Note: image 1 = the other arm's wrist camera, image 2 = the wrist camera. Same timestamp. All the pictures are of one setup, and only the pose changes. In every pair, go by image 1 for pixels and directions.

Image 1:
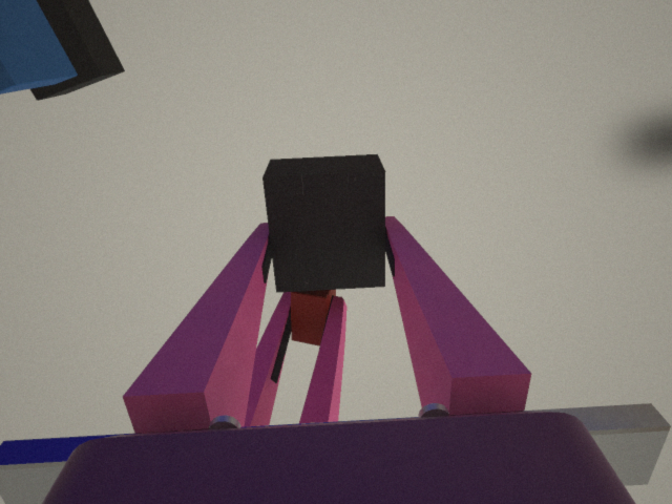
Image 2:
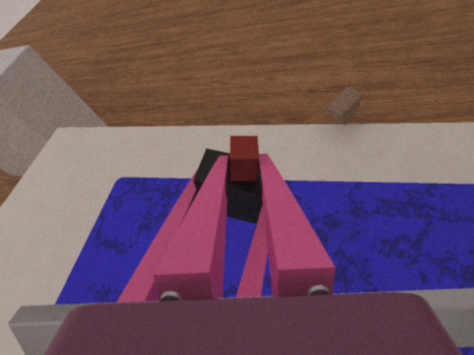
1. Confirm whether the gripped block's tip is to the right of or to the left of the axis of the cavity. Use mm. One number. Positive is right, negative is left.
-0.2
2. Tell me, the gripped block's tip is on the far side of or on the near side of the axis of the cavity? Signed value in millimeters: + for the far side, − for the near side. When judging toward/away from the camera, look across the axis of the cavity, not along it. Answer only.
0.1
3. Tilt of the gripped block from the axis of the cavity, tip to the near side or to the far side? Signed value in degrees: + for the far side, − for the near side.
0
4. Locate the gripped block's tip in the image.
(314, 285)
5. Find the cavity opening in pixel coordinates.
(313, 276)
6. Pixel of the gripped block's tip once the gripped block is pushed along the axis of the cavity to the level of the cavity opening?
(313, 276)
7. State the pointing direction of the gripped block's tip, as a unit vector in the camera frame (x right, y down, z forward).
[0.03, -0.91, -0.42]

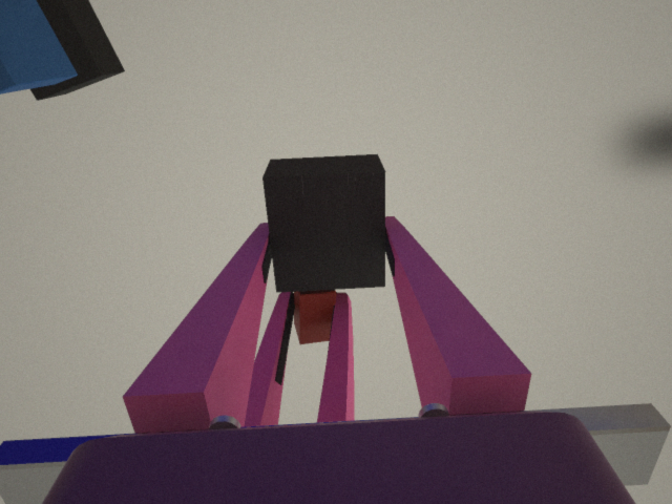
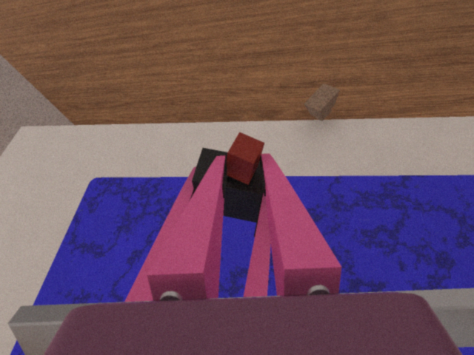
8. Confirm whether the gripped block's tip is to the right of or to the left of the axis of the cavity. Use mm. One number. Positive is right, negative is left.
0.0
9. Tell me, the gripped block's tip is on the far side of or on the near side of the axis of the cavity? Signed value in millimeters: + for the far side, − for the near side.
-0.1
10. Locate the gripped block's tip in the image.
(314, 284)
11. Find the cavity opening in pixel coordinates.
(313, 276)
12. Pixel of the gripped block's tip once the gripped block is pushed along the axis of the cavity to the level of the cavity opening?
(313, 276)
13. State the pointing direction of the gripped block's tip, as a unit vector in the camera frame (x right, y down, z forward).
[0.04, -0.90, -0.42]

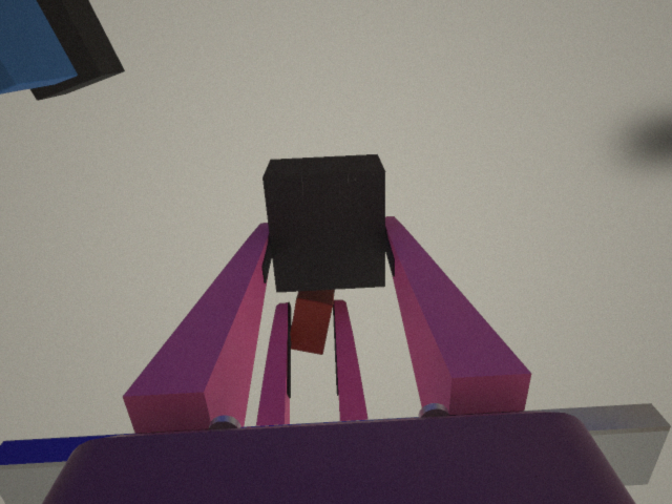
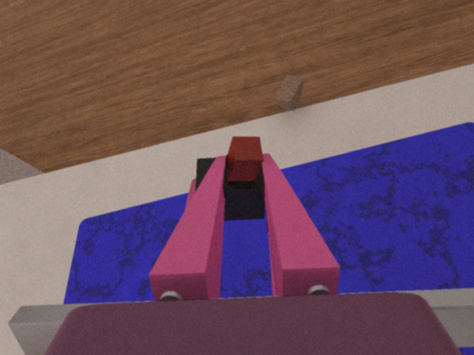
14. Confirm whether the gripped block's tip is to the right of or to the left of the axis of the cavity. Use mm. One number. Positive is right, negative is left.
0.5
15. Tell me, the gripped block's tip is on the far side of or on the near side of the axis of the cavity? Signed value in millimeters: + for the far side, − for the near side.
-1.6
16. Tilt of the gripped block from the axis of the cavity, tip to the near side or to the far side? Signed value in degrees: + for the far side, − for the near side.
3
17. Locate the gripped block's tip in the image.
(316, 292)
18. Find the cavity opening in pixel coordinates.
(313, 276)
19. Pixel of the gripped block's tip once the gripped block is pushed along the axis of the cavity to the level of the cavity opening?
(315, 278)
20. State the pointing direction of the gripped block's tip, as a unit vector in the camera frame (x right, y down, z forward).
[0.18, -0.92, -0.36]

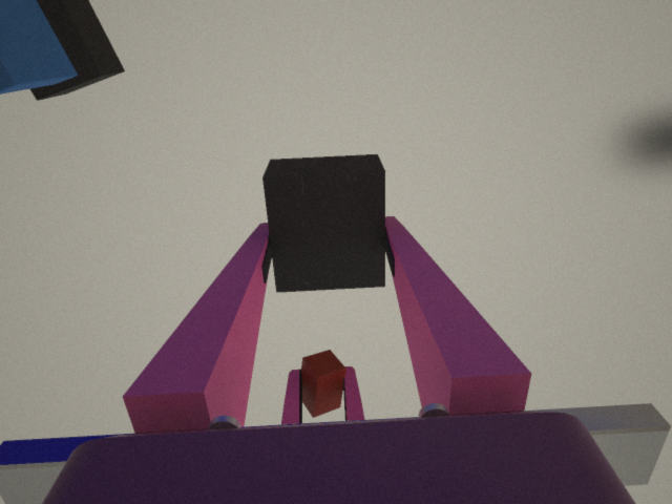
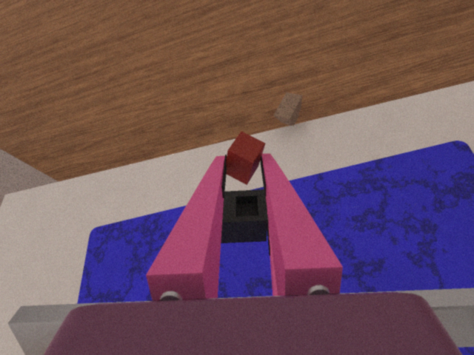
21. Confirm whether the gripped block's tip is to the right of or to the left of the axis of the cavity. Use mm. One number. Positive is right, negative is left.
1.8
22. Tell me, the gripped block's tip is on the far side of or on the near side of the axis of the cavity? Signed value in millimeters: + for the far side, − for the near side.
1.8
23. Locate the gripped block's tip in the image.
(324, 362)
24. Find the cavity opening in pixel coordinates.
(313, 276)
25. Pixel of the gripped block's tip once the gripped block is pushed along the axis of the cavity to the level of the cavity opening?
(318, 273)
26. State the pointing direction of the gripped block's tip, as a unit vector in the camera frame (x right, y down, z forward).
[0.12, -0.90, -0.41]

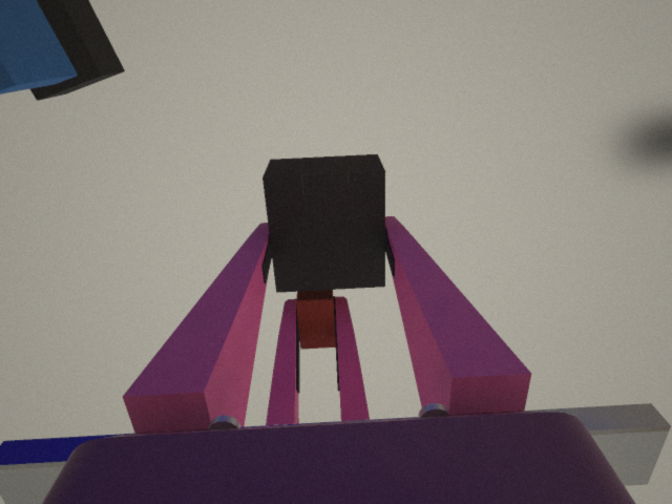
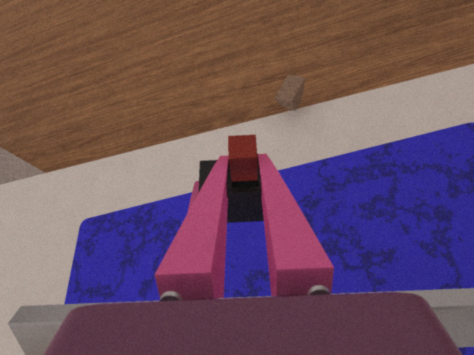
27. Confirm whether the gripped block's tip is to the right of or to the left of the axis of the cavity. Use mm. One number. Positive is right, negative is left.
0.0
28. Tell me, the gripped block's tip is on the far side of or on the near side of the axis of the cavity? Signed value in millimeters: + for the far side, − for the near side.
0.0
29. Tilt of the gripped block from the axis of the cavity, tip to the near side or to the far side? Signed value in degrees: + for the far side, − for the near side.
0
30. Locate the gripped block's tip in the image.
(314, 290)
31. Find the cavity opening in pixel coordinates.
(313, 276)
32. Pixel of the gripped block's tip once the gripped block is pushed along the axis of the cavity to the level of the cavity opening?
(313, 276)
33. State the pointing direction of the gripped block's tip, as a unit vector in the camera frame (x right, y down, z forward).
[-0.04, -0.90, -0.43]

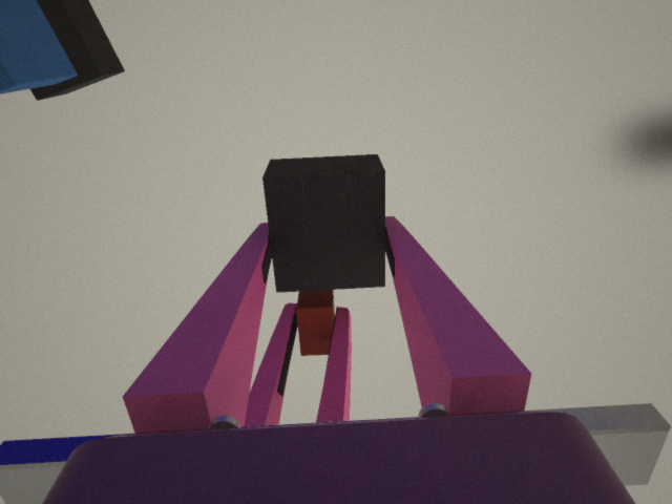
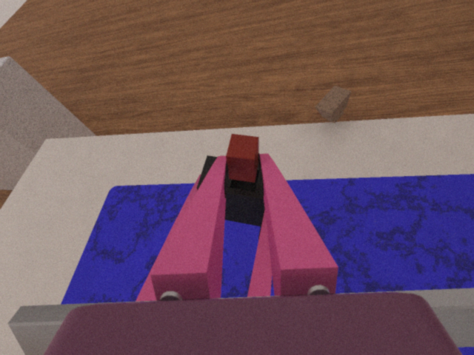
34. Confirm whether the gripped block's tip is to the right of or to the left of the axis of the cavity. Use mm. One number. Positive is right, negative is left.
-0.1
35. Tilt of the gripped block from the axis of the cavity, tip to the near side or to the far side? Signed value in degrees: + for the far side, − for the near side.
0
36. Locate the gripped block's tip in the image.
(315, 297)
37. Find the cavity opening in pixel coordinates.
(313, 276)
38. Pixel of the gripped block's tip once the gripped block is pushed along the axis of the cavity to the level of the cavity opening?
(313, 276)
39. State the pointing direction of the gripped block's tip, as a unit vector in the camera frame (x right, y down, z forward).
[-0.04, -0.90, -0.43]
